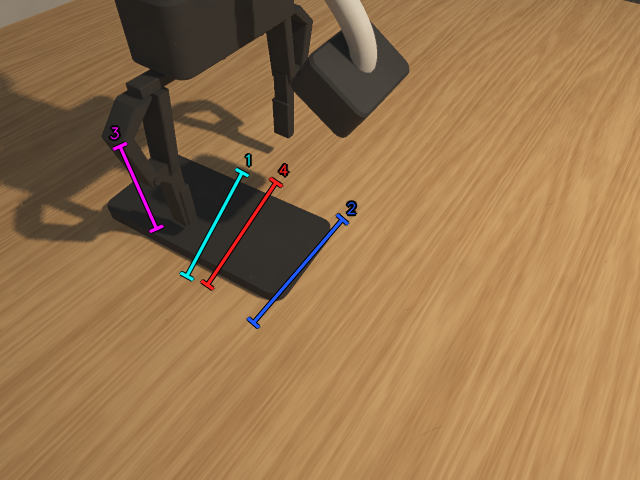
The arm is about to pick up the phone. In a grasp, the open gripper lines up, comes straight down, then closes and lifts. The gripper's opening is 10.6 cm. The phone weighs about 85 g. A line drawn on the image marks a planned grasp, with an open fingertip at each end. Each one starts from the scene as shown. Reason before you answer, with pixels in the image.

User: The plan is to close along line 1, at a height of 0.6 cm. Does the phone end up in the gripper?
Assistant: Open fingertips: (186, 276) and (242, 172)
Way in: clear.
The fingers overlap it by 0.3 cm from their tips.
Width at the pads: 8.0 cm
Once gripped, the pads press on it about 15° from head-on.
Weight: about 85 g
Center of mass: (218, 219), 0.0 cm horizontally from the middle of where it's gripped
The pads can hold that.
Answer: Yes

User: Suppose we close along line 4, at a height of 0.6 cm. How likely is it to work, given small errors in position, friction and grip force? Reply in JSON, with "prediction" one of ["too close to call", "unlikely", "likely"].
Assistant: Open fingertips: (207, 284) and (276, 182)
Way in: clear.
The fingers overlap it by 0.3 cm from their tips.
Width at the pads: 7.6 cm
Once gripped, the pads press on it about 10° from head-on.
Weight: about 85 g
Center of mass: (218, 219), 2.3 cm horizontally from the middle of where it's gripped
The pads can hold that.
Answer: {"prediction": "likely"}

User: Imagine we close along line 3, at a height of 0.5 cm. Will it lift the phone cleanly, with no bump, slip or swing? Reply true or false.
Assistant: Open fingertips: (120, 146) and (156, 228)
Way in: a finger hits the phone at (167, 228).
Answer: false
